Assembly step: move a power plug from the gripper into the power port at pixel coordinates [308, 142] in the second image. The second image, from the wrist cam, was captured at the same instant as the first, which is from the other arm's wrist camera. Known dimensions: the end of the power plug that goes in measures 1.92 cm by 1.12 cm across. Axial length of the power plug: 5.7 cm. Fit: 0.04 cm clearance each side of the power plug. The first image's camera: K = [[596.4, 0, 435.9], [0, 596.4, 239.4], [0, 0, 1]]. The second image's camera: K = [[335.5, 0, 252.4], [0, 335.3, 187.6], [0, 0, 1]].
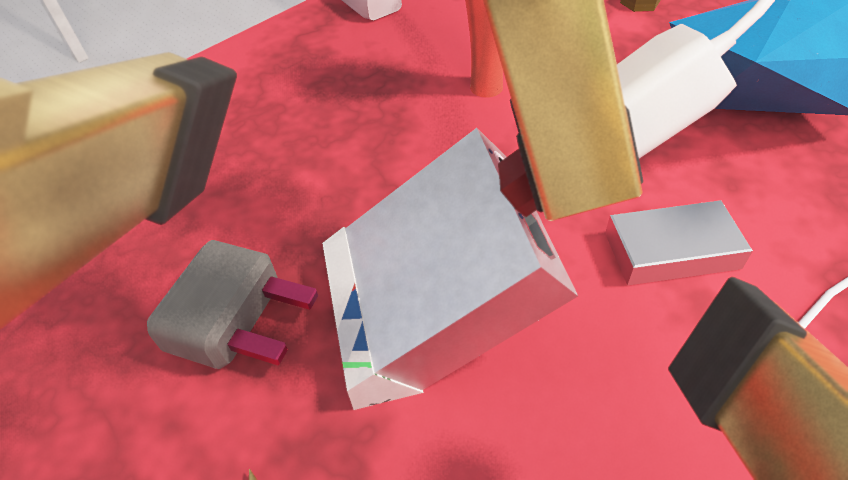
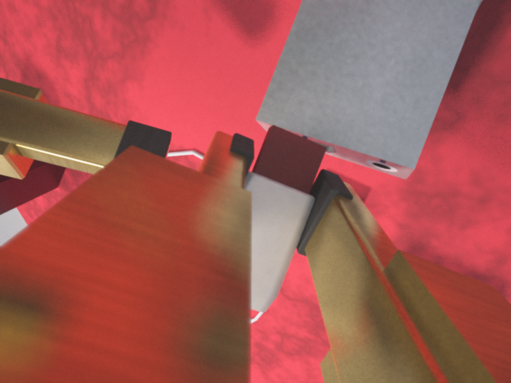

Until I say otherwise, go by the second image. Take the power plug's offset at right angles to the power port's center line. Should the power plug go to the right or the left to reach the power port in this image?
The right
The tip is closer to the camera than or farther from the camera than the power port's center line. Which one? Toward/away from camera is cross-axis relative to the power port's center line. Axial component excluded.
Closer
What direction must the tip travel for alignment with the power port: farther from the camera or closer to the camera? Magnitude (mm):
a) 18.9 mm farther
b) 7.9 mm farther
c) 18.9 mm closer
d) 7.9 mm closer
a
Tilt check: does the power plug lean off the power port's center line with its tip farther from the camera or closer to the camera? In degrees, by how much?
0°
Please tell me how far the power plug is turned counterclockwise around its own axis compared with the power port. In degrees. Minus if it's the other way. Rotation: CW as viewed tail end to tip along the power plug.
-28
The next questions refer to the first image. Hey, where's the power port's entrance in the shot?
(535, 229)
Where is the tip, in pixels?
(511, 192)
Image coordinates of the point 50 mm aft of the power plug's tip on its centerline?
(681, 72)
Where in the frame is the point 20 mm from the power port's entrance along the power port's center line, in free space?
(594, 190)
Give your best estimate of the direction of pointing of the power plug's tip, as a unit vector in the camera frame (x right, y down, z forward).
[-0.77, 0.54, 0.34]
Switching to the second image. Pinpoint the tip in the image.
(295, 137)
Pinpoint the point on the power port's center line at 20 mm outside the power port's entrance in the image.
(290, 190)
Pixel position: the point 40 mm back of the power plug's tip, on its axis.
(252, 249)
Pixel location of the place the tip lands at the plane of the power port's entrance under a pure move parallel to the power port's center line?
(299, 128)
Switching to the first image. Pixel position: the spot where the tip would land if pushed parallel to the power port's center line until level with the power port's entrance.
(500, 199)
